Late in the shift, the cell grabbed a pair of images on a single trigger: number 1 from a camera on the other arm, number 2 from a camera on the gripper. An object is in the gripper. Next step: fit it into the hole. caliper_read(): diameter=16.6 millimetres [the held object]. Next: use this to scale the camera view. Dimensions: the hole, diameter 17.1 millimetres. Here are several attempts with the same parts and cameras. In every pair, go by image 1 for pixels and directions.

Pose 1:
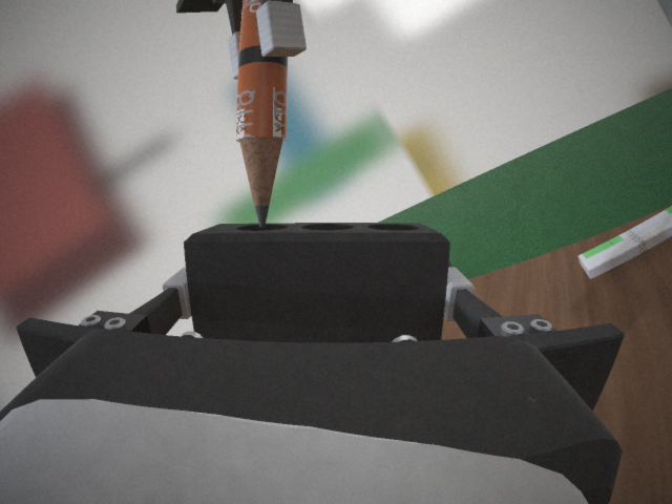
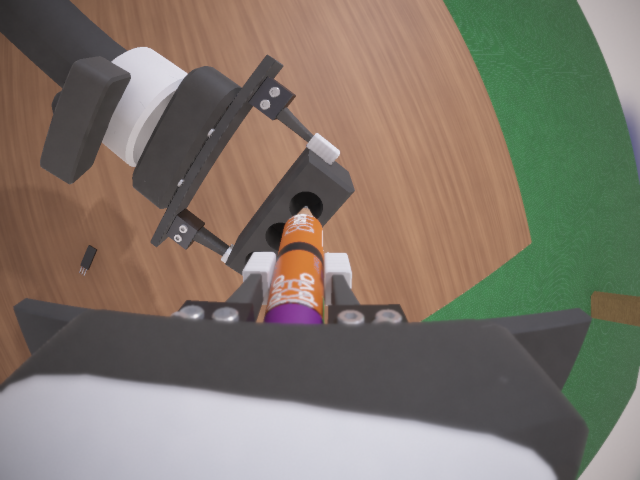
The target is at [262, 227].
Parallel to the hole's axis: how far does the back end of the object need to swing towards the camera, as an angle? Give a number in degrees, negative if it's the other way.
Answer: 0
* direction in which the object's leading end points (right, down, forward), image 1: [0.00, 0.98, 0.20]

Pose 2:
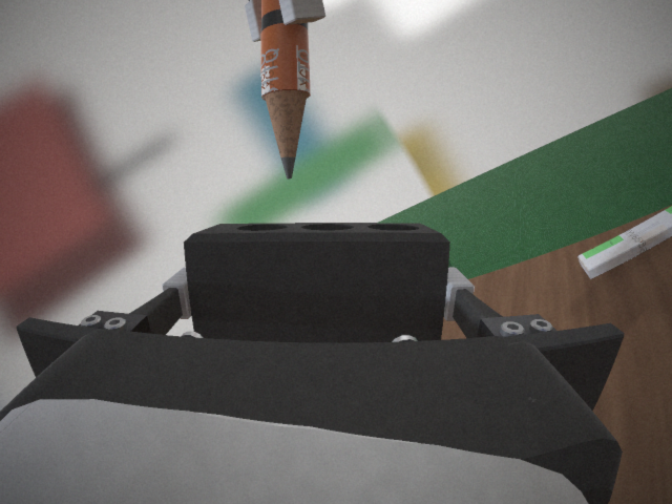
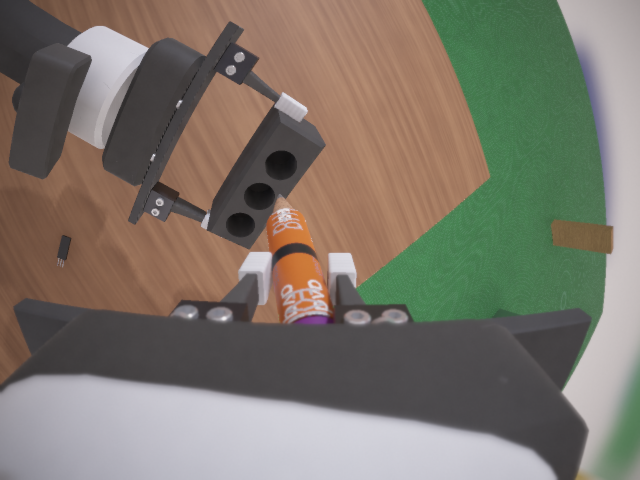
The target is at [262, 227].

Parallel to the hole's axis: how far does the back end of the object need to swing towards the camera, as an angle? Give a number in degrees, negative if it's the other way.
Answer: 1
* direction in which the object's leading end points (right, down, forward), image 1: [0.04, 0.98, 0.19]
